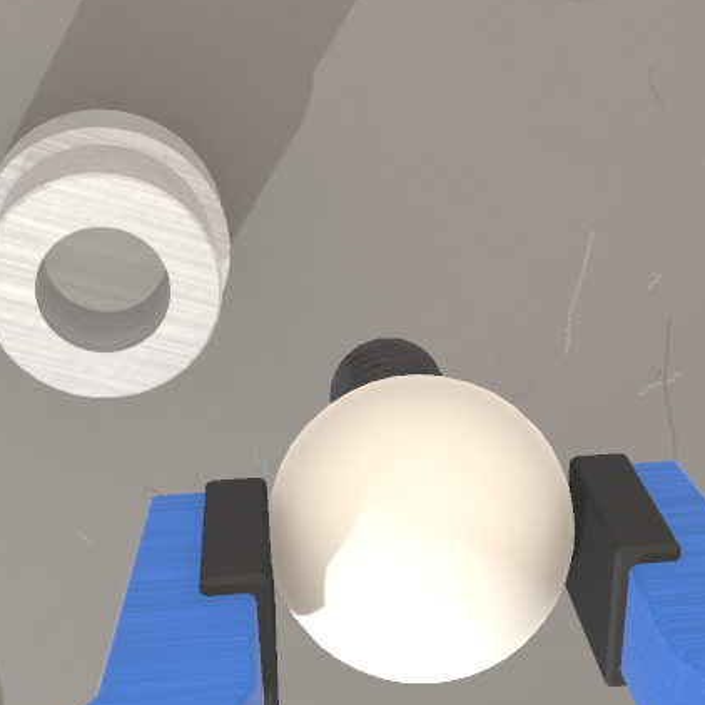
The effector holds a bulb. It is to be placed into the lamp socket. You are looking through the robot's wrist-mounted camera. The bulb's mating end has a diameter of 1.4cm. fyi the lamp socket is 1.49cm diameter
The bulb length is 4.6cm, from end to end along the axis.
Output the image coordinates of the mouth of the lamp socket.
(103, 291)

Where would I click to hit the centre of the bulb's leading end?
(386, 388)

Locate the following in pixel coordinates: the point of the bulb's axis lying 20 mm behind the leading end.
(406, 469)

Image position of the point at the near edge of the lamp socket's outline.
(84, 228)

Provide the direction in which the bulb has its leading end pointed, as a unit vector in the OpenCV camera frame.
[-0.10, -0.45, 0.89]

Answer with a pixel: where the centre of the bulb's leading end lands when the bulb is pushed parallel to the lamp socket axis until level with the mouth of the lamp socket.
(383, 380)

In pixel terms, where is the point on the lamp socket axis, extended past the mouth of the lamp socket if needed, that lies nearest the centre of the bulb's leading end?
(103, 298)

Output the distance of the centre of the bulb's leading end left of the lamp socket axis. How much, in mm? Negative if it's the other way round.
-29.0

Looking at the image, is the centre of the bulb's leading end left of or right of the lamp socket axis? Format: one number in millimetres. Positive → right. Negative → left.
29.0

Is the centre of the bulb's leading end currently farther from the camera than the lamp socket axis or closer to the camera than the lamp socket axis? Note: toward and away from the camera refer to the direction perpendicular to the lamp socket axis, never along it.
farther

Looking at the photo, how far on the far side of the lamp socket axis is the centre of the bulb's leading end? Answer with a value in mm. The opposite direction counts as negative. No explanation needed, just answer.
19.3

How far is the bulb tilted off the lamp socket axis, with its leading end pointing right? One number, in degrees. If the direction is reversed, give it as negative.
5.5

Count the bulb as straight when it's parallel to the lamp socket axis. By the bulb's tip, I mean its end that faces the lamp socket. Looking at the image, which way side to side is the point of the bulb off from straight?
Right
